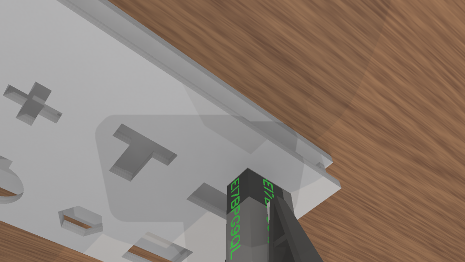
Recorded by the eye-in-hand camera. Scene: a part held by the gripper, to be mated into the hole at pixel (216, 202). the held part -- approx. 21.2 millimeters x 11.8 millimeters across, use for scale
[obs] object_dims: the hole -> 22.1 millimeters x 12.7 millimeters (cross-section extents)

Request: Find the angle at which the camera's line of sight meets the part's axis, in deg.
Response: 46

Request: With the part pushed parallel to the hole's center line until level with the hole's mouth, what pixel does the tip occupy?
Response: (257, 172)

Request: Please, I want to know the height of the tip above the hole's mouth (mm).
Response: 9.3

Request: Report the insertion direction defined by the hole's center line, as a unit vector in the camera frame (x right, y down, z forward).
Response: [0.00, -0.61, 0.79]

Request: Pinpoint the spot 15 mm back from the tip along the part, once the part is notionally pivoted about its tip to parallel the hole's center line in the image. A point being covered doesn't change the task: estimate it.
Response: (261, 221)

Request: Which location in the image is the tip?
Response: (259, 189)

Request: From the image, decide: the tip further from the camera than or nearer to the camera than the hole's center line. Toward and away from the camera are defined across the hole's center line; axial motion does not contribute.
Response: nearer

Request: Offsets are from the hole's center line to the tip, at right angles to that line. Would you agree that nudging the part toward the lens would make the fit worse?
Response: Yes

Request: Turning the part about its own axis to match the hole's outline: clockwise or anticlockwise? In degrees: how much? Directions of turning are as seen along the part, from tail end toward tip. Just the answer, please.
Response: 0°
